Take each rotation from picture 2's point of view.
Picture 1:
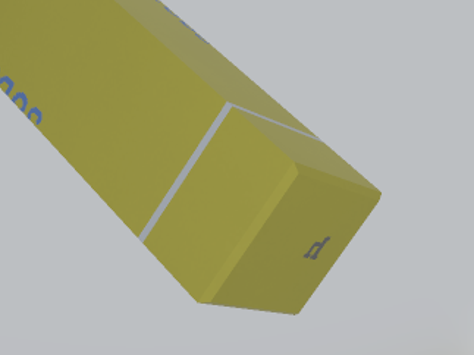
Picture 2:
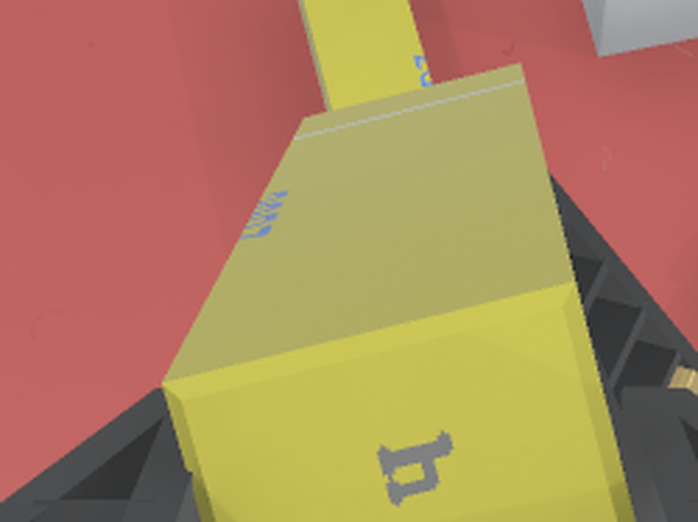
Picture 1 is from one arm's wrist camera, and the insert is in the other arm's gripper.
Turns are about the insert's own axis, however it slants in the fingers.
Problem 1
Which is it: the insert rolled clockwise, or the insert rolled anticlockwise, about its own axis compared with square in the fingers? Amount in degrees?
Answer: Anticlockwise, 14°

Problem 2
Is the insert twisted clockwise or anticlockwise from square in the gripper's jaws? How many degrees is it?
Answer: Anticlockwise, 14°
